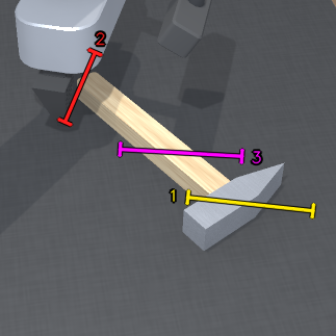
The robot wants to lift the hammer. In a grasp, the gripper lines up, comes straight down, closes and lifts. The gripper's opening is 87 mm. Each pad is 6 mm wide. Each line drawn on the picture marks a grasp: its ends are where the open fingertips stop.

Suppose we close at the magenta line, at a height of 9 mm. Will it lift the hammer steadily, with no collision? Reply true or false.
false
